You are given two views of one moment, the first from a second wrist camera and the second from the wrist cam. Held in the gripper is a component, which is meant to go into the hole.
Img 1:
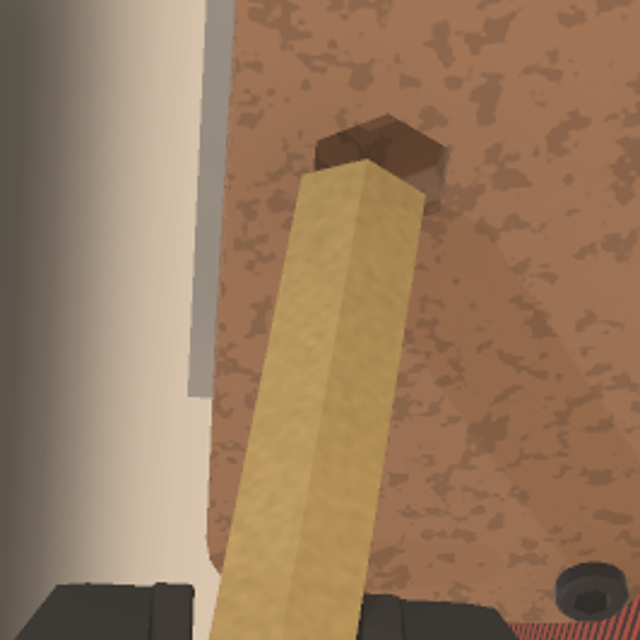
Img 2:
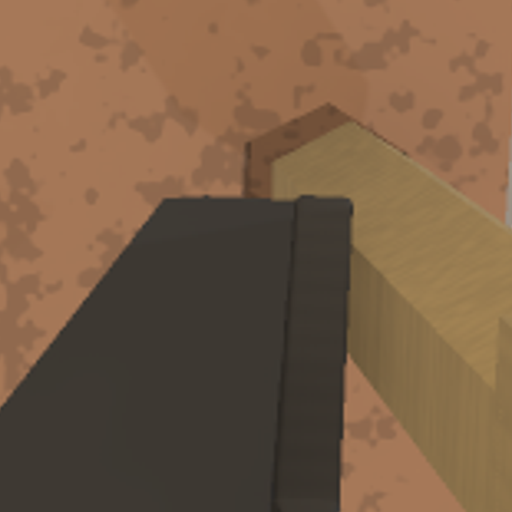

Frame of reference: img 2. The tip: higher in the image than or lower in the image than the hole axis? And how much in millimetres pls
0.0 mm

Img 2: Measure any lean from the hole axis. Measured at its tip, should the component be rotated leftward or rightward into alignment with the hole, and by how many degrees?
Rightward, 8.0°

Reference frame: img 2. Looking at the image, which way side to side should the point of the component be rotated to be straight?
Right

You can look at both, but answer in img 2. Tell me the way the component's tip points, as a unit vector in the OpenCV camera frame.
[-0.18, -0.15, 0.97]

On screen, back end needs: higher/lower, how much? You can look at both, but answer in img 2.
Lower, 6.0°

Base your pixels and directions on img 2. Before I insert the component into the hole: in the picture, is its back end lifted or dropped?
Lifted

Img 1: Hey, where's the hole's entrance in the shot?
(379, 176)

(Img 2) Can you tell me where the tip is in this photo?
(345, 206)

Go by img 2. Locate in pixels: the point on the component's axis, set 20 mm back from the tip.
(399, 257)

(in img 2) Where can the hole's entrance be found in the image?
(323, 194)

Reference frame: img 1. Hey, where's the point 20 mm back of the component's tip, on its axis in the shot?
(319, 439)

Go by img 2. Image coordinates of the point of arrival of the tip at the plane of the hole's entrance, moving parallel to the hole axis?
(346, 194)

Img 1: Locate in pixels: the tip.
(361, 203)

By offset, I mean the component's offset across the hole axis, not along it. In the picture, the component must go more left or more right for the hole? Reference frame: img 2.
More left

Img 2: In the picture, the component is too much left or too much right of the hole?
Too much right

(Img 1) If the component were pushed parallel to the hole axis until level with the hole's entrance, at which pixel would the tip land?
(361, 175)

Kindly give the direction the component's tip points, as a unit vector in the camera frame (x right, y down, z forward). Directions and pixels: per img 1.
[0.14, -0.84, 0.52]

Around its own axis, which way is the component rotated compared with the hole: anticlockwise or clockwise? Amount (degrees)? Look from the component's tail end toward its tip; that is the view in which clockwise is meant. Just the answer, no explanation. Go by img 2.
0.0 degrees

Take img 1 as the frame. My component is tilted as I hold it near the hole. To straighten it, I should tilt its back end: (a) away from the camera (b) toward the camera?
b

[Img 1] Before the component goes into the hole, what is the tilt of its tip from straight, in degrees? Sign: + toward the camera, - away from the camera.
+5.6°
